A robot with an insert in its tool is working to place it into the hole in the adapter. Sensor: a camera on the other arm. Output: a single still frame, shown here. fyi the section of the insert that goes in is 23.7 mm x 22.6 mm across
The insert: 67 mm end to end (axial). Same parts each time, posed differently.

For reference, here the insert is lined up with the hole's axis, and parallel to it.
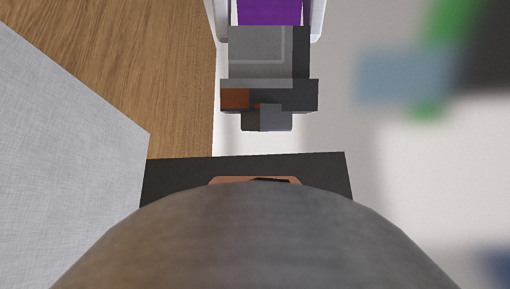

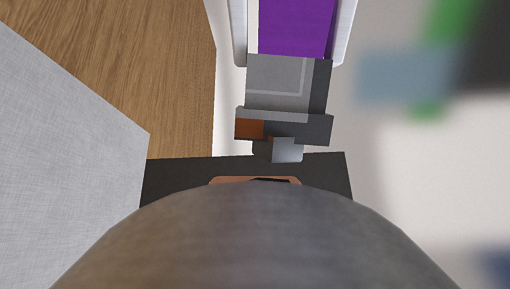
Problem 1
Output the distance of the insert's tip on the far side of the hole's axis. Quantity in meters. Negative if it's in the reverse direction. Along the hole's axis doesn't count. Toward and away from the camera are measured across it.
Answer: +0.0024
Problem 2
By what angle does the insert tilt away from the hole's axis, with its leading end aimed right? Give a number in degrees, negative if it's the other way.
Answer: -5
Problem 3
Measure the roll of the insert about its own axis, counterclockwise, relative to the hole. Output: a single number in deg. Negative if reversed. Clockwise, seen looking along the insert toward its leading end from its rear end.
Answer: 0
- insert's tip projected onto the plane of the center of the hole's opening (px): (277, 182)
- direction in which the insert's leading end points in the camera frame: [-0.08, 0.97, 0.25]

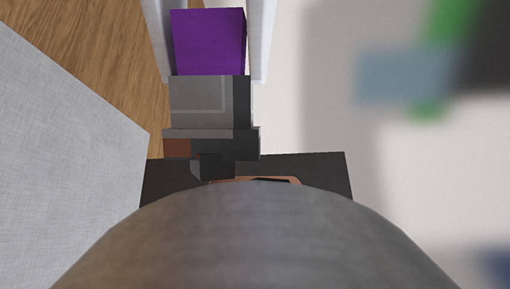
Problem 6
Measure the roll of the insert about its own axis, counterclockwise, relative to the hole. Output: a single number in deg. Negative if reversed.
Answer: -4
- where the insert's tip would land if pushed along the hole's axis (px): (216, 184)
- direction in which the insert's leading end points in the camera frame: [0.00, 0.99, 0.16]

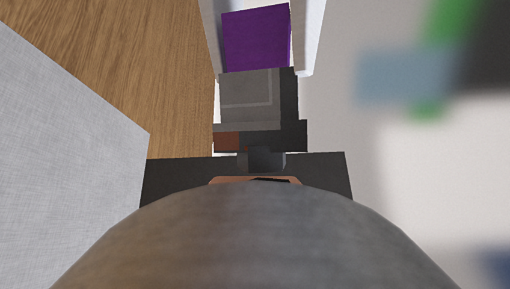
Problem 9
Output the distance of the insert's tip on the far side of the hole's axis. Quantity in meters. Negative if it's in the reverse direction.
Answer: -0.0005
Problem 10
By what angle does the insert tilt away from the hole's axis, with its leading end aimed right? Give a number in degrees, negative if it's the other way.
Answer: +2
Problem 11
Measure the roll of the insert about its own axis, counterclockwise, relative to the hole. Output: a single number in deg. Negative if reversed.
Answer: -13
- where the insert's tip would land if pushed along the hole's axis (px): (262, 184)
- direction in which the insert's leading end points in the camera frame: [0.04, 1.00, 0.07]

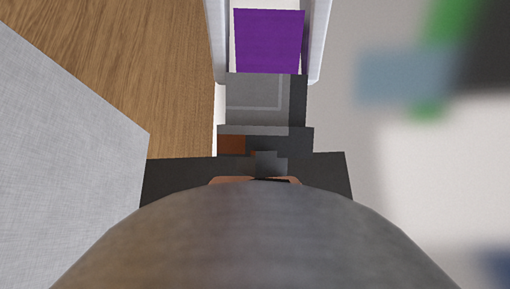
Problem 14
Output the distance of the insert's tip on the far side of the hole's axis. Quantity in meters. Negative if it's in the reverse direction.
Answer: -0.0002
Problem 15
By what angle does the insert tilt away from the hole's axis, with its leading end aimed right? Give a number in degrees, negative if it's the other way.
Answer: -2
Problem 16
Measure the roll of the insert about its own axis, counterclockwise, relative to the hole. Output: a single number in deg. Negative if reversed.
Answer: 0
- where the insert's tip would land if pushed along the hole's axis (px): (263, 184)
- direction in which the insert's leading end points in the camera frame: [-0.03, 0.99, 0.11]

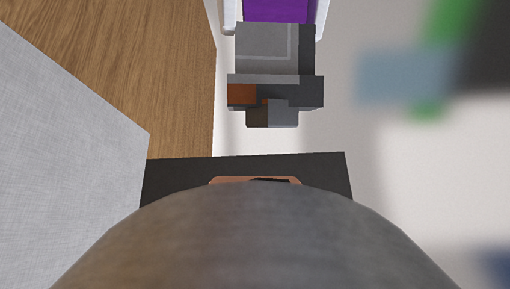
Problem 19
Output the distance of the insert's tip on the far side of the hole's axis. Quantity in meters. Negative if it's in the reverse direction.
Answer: +0.0002
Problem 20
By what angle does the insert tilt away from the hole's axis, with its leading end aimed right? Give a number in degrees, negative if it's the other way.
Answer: 0
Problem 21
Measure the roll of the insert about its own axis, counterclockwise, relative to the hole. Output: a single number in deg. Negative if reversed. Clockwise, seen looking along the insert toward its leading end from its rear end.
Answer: +4
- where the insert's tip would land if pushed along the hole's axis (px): (272, 184)
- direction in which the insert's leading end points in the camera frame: [0.00, 1.00, 0.06]

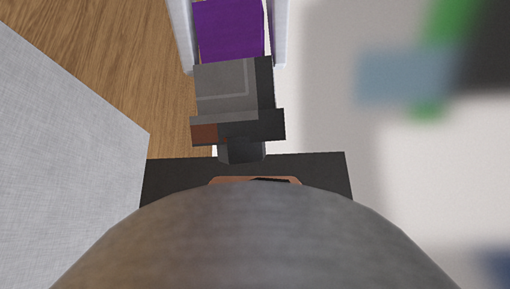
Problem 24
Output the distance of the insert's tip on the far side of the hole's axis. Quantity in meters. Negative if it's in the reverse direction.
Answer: +0.0002
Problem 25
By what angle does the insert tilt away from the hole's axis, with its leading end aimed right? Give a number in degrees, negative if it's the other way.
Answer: +5
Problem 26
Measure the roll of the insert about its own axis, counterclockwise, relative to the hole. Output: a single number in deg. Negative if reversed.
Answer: -8
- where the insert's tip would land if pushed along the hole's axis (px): (243, 183)
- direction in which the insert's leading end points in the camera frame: [0.08, 0.99, 0.09]

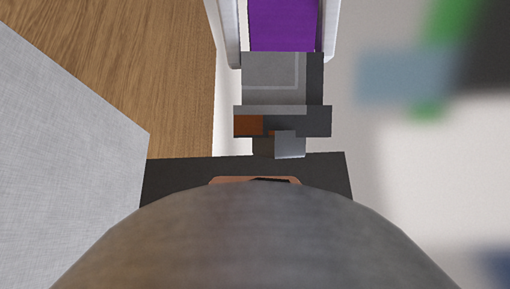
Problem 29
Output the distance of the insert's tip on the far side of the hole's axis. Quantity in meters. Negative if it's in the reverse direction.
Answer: -0.0013
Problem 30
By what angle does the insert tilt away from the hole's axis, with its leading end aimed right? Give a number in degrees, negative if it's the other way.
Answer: 0
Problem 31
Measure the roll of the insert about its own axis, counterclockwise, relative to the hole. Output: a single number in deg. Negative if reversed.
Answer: +2
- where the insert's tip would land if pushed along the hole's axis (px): (279, 185)
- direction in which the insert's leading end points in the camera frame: [0.00, 1.00, 0.09]
